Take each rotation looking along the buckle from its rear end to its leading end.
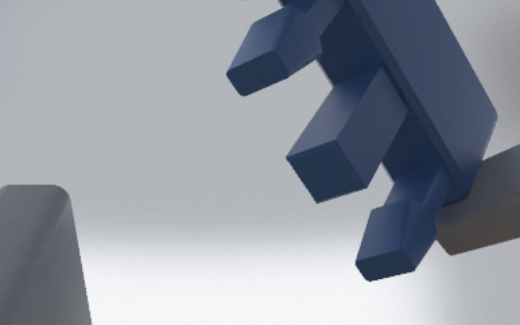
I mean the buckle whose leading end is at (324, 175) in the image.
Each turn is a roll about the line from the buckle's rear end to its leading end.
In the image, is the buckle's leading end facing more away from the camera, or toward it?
Toward
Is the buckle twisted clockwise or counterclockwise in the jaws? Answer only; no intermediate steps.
Counterclockwise
